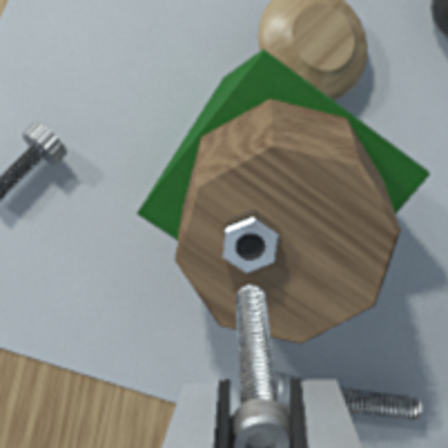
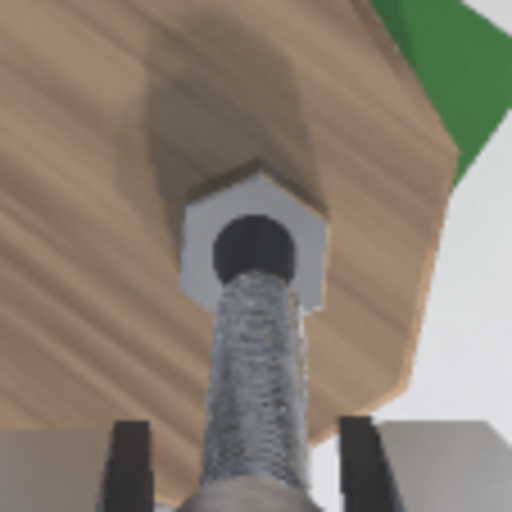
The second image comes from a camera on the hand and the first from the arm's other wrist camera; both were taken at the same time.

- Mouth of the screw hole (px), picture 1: (250, 246)
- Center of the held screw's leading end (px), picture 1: (250, 298)
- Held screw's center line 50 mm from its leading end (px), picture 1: (260, 425)
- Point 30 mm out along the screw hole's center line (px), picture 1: (250, 302)
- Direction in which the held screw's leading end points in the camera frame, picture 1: [-0.08, -0.29, 0.95]
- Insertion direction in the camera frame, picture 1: [-0.04, -0.29, 0.95]
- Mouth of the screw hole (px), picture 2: (254, 257)
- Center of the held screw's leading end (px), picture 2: (259, 314)
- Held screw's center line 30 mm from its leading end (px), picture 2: (256, 449)
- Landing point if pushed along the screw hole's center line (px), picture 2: (252, 235)
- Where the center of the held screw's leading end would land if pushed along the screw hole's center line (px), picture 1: (250, 253)
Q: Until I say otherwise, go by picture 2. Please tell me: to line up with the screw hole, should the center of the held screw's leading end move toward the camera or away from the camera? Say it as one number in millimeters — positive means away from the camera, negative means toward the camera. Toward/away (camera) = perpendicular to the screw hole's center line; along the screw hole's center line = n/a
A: 2.2
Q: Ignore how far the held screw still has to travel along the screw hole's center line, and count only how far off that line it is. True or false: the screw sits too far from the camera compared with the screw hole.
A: False
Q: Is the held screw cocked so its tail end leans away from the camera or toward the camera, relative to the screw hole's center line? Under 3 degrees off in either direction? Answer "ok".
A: ok
